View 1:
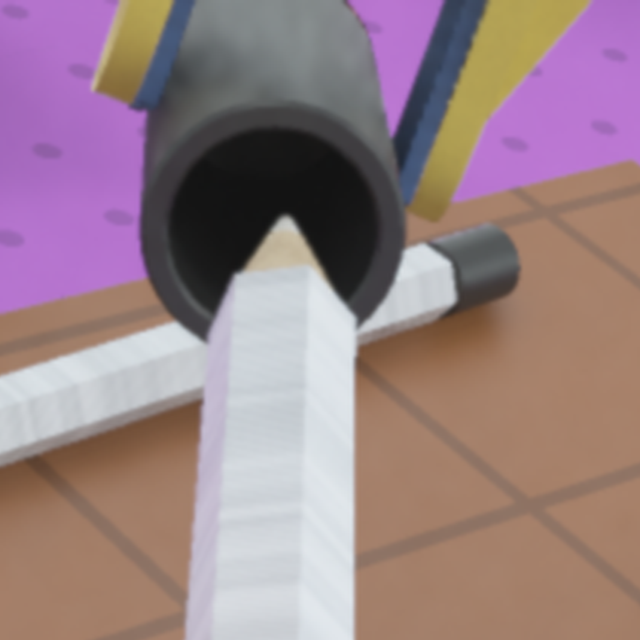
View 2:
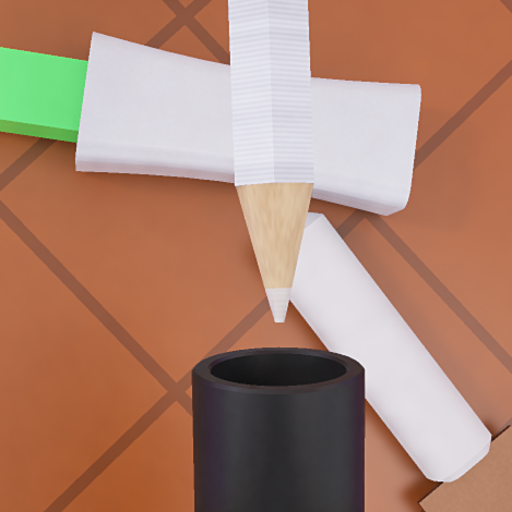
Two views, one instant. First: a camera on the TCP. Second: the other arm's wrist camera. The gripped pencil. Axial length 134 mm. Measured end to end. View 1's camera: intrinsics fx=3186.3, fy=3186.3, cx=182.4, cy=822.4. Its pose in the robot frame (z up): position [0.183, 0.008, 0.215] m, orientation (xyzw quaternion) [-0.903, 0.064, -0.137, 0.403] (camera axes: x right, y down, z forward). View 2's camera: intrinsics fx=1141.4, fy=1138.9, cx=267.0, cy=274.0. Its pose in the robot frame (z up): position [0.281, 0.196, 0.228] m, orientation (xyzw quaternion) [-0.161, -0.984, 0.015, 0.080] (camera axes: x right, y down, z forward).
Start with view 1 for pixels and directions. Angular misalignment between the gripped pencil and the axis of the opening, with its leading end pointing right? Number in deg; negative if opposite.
3
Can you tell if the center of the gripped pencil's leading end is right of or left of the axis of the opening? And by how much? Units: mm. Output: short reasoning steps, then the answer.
Leading end at x=285, y=224, opening at x=272, y=234
Gap along the axis ≈ 5.9 mm
Pushed straight in, it lands at x=283, y=201
Its miss has a component of 13.3 px right
Scale that way ≈ 13.32 px/mm
Offset = 13.3 / 13.32 = 1.0 mm
So: Right, 1.0 mm
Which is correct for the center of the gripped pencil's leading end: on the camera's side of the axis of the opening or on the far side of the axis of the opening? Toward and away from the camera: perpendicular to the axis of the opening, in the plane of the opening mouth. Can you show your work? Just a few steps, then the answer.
View 1: leading end at x=285, y=224, opening at x=272, y=234
View 2: leading end at x=279, y=322, opening at x=278, y=366
Let g be the gap along the axis, d the offset away from view 1's camera, and s the offset to the right in view 1
s ≈ 1.0 mm
In view 1 it looks -0.6 mm out along the axis: 0.29 g + 0.96 d - 0.01 s = -0.6
In view 2 it looks 5.1 mm out along the axis: 0.97 g + 0.23 d - 0.11 s = 5.1
Solving: g = 5.9 mm, d = -2.4 mm
So: Camera's side
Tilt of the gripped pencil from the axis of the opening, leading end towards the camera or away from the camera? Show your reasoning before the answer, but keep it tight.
Leading end at x=285, y=224
50 mm back along its center line: x=270, y=601
If it were straight, that would be at x=304, y=468
The difference has a component of 135.6 px away from the camera
At about 15.47 px/mm, that's 135.6 / 15.47 = 8.8 mm
Its back end leans asin(8.8 / 50) = 10° that way, so its leading end points towards the camera
So: Towards
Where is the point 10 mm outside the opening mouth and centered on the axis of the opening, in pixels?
x=275, y=274
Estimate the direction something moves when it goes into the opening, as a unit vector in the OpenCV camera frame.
[0.01, -0.46, 0.89]
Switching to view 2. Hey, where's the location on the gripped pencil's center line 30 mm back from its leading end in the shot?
x=270, y=58
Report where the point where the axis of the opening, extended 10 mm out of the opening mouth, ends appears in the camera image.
x=277, y=282
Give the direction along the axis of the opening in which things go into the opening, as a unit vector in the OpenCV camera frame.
[0.01, 0.98, 0.17]
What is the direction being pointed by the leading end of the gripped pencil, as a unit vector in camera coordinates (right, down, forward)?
[0.04, 1.00, -0.01]
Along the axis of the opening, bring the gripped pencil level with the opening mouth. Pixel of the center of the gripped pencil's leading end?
x=280, y=372
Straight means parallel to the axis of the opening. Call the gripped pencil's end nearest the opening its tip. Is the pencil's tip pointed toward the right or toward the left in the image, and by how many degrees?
Toward the right, 2°
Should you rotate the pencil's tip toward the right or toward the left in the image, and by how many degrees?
Toward the left, 2°
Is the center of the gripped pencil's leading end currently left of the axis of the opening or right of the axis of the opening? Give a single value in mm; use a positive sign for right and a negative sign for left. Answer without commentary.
0.2
